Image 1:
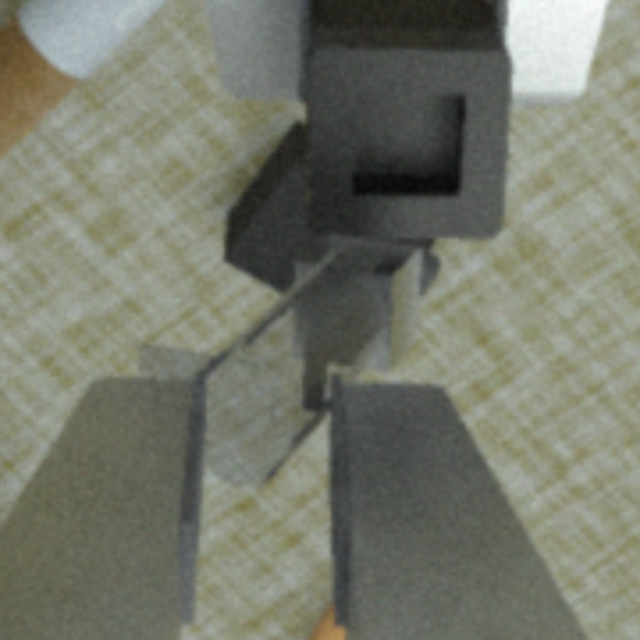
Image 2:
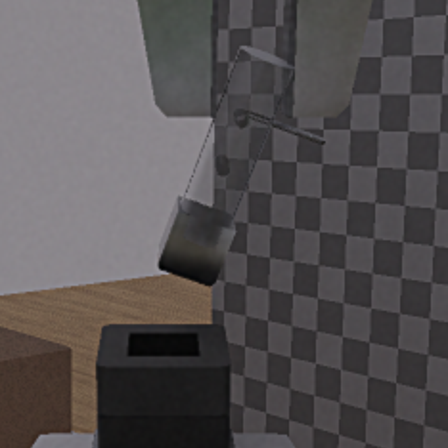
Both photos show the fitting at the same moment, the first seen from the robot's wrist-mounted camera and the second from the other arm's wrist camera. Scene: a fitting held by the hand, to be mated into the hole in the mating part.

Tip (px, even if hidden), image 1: (374, 284)
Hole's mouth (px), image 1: (408, 145)
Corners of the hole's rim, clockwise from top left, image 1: (355, 92), (466, 94), (460, 198), (352, 195)
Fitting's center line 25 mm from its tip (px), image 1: (264, 396)
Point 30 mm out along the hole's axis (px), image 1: (433, 294)
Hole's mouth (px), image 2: (163, 344)
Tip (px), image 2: (184, 269)
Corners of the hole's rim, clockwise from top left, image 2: (129, 333), (197, 333), (200, 356), (126, 356)
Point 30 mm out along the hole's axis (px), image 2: (163, 103)
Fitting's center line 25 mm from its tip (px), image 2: (254, 90)
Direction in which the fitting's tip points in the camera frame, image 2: [-0.34, 0.88, 0.34]
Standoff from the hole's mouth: 7 mm
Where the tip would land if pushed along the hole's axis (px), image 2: (183, 321)
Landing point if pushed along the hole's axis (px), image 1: (371, 249)

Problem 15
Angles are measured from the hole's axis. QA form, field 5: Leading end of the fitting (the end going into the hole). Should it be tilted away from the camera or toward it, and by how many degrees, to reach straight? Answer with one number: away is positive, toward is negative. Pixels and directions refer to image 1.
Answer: -7°

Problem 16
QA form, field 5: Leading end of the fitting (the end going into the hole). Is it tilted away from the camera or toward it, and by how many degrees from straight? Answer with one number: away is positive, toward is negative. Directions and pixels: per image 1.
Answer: 7°

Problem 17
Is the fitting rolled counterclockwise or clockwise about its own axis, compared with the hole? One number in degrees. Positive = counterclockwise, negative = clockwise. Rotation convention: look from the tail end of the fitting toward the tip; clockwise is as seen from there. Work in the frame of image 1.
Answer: 0

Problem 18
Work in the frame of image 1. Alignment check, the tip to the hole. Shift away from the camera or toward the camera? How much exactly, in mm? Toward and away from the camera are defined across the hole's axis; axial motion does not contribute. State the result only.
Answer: Toward, 9 mm

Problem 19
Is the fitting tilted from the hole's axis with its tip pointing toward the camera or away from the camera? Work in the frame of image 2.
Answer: Away

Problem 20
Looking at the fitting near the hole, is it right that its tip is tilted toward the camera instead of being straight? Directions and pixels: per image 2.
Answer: No

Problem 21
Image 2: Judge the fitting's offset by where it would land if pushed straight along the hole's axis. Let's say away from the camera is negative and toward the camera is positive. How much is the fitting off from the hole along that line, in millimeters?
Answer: -9 mm

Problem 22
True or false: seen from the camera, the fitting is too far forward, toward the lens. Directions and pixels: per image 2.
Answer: False
